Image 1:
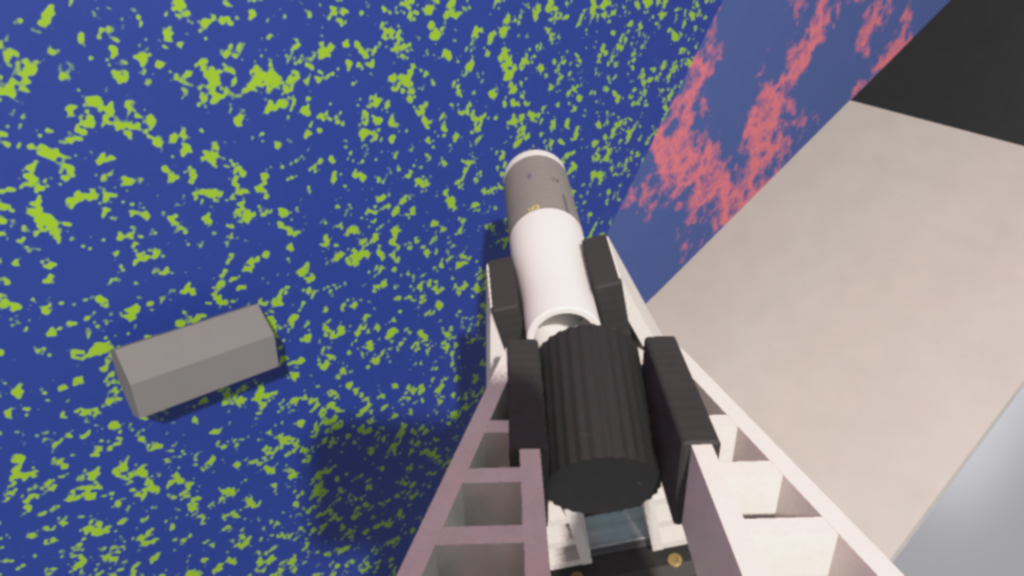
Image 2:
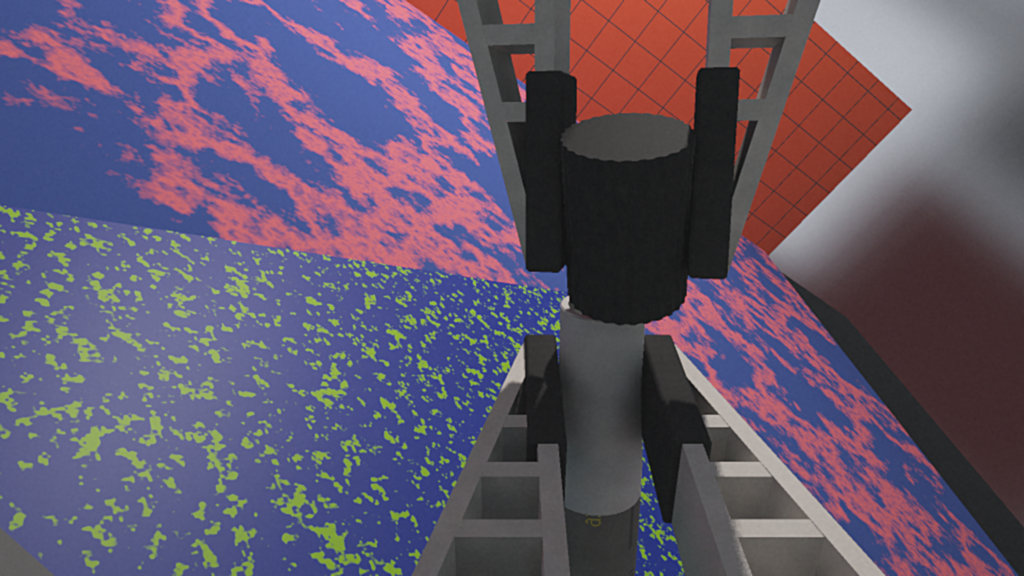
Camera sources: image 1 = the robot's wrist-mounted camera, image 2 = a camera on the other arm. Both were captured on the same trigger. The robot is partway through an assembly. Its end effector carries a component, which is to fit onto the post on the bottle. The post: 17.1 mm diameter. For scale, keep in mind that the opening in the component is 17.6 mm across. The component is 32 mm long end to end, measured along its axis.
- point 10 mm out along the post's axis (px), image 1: [570, 366]
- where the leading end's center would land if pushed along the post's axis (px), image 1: [584, 345]
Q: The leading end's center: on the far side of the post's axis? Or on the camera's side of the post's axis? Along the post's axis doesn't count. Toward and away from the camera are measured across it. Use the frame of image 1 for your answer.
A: far side
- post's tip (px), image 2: [603, 304]
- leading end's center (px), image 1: [587, 356]
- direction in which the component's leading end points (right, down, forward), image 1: [-0.02, -0.73, 0.68]
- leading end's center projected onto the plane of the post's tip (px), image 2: [625, 310]
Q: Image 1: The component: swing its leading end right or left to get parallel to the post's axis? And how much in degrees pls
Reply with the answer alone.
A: left, 4.3°
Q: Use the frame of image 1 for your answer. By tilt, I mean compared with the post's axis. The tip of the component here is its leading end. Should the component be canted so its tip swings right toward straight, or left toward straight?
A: Left
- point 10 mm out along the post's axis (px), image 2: [605, 256]
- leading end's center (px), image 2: [626, 291]
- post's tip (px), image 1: [564, 337]
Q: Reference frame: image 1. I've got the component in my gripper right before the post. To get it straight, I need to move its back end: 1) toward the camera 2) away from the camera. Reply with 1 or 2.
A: 1
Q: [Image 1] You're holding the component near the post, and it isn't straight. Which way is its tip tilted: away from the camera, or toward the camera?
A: toward
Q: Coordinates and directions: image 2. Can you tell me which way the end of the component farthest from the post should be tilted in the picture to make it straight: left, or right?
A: Right
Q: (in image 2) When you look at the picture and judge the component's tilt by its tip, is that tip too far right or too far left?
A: The tip is too far right.
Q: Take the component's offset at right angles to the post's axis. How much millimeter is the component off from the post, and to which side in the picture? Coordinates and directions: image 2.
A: 4 mm to the right
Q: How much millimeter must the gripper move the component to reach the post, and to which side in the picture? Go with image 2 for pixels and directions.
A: 4 mm to the left
